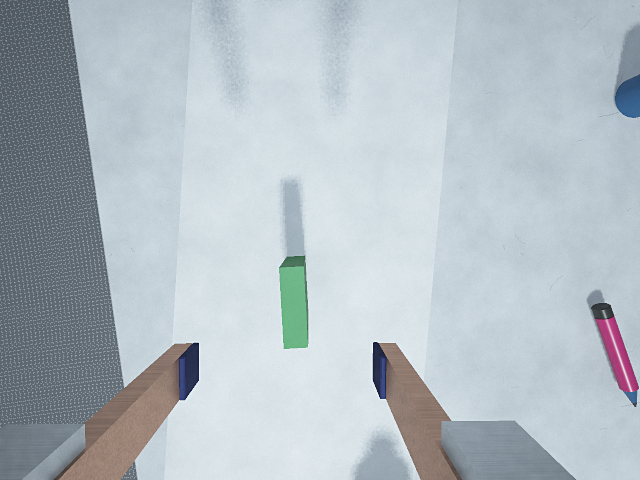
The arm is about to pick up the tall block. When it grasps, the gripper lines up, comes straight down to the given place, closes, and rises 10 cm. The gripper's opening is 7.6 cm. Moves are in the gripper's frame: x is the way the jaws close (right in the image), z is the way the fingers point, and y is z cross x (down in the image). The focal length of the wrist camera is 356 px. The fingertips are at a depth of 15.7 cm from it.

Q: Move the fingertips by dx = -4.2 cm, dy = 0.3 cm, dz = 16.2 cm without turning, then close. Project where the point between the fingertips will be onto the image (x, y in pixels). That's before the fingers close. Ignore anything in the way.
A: [251, 294]

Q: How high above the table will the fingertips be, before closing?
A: 4.2 cm

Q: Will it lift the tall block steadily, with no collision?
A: No
